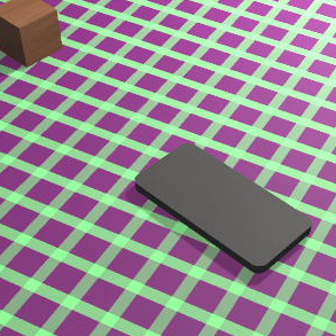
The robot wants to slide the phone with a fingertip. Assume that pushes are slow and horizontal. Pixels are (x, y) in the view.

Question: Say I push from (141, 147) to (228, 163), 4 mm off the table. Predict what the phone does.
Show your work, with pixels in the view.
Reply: In the view, it goes mostly right.
The center of mass is at (221, 203).
The push's line passes above the center of mass.
Pushing right, above the center of mass, turns it clockwise.
Answer: It slides, and turns clockwise by about 25° (seen from above).
